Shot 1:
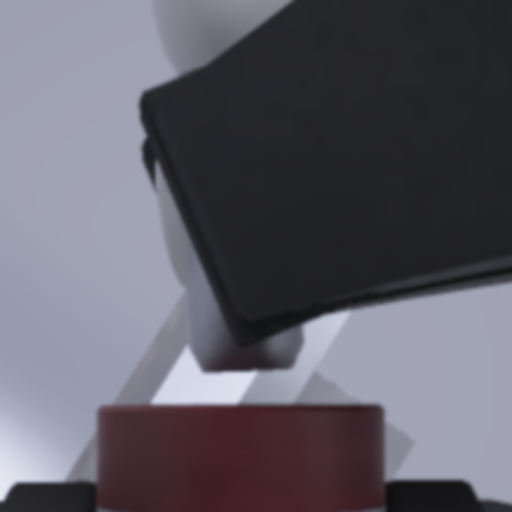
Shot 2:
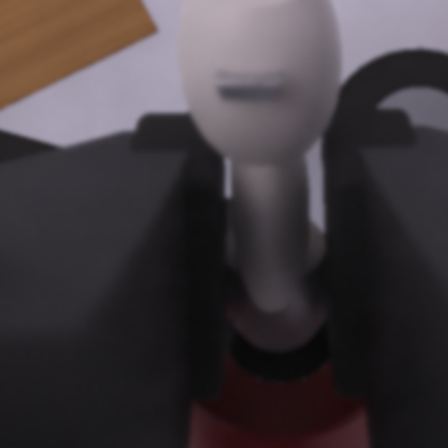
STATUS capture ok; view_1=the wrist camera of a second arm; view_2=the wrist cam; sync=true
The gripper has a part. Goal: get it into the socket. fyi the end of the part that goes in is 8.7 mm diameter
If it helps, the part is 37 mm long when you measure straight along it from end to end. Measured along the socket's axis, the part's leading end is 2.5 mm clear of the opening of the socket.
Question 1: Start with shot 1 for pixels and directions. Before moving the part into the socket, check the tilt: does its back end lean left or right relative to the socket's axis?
Left
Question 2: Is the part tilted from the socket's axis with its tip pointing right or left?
Right
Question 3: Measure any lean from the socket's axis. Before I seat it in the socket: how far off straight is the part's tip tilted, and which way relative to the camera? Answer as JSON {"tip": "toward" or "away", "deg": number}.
{"tip": "away", "deg": 3}
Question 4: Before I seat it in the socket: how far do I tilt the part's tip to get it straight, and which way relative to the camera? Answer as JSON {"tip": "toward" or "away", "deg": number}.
{"tip": "toward", "deg": 3}
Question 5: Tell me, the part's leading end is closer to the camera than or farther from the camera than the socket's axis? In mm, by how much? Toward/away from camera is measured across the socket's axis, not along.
0 mm
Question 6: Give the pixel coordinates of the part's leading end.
(247, 370)
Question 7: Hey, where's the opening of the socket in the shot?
(240, 404)
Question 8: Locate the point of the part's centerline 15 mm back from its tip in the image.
(238, 169)
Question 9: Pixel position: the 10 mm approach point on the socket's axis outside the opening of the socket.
(240, 270)
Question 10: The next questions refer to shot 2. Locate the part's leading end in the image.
(279, 321)
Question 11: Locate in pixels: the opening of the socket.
(281, 334)
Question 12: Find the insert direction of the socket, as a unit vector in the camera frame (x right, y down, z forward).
[0.00, 0.80, 0.60]
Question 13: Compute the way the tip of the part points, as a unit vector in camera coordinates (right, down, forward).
[0.05, 0.82, 0.57]
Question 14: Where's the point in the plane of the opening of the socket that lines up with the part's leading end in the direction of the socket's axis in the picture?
(279, 339)
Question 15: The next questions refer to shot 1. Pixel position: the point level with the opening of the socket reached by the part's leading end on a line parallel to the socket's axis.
(247, 404)
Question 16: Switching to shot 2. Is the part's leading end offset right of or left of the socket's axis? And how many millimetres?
0 mm
